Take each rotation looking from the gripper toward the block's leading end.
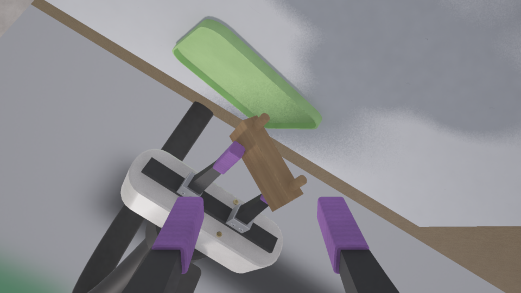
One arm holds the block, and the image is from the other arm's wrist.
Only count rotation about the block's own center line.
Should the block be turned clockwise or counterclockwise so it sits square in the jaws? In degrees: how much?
32° clockwise
